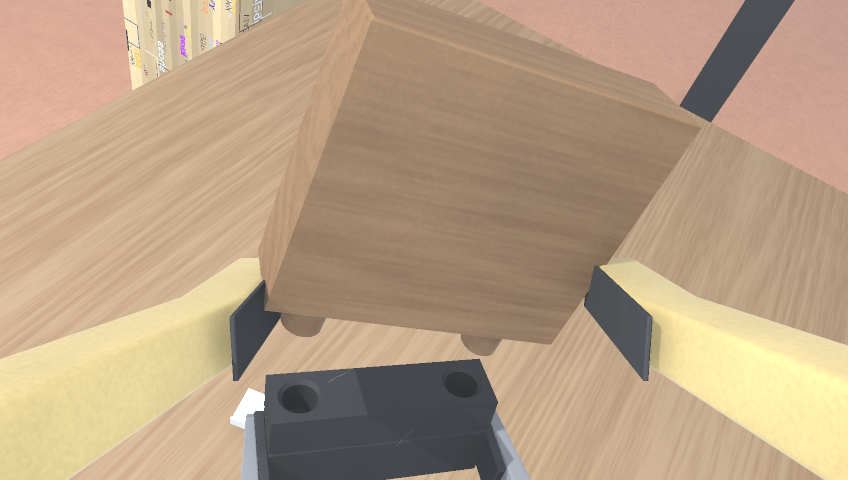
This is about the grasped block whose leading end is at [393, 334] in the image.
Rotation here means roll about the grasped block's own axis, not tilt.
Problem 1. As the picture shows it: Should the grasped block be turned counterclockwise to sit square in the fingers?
no
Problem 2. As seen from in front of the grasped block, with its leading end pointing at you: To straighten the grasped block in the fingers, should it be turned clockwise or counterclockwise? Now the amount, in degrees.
counterclockwise, 15°
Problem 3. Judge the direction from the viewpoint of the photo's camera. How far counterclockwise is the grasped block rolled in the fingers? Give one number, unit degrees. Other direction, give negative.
+15
